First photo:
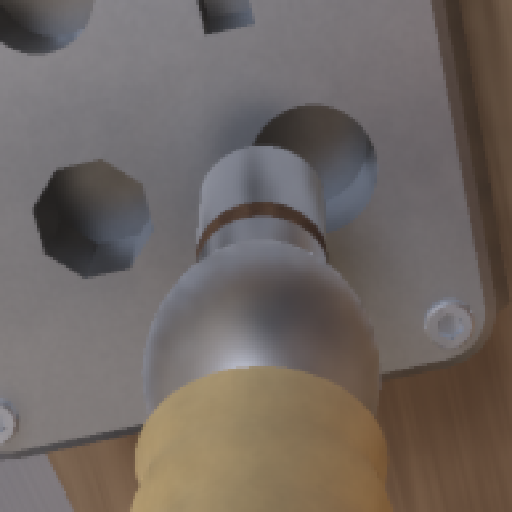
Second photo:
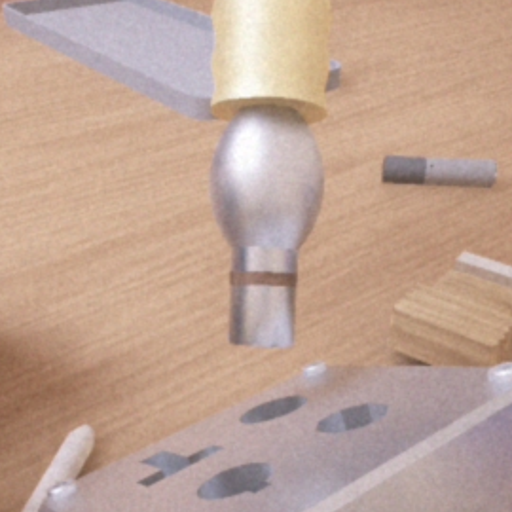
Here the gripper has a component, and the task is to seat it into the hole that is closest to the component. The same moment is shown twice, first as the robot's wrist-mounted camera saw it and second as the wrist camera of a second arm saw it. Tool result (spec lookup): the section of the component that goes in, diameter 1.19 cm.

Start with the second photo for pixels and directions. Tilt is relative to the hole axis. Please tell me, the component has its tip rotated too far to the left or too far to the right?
Too far to the left.
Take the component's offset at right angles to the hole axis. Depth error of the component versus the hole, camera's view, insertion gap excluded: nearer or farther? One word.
nearer
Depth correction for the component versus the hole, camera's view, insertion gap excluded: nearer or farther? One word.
farther
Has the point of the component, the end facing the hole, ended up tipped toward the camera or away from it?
Toward the camera
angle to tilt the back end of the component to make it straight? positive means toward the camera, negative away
+6°
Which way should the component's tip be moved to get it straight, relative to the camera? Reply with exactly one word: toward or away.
away
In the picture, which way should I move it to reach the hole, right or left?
left
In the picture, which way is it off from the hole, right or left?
right
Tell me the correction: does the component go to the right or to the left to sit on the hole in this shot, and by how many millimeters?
To the left, 2 millimeters
